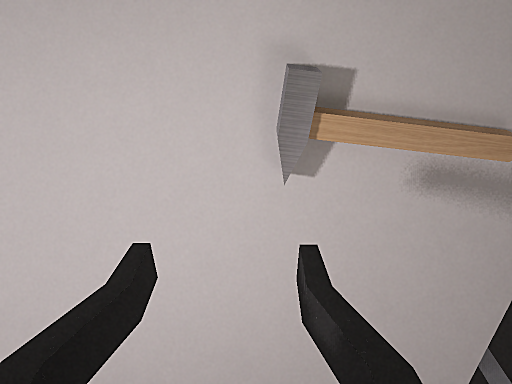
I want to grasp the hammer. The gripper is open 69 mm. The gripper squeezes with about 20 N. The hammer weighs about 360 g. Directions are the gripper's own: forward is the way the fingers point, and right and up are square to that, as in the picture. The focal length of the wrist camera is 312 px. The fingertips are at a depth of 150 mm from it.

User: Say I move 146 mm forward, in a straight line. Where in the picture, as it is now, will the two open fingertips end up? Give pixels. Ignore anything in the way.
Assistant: (202, 146) and (280, 146)

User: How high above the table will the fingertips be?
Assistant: -2 mm

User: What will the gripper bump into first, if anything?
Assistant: The hammer

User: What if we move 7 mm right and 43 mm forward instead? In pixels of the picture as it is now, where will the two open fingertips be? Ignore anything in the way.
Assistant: (186, 211) and (301, 212)

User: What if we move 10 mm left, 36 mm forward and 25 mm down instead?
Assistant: (162, 250) and (273, 251)

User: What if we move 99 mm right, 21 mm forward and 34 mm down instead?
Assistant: (340, 281) and (457, 282)

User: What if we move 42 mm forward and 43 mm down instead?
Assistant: (183, 264) and (286, 265)
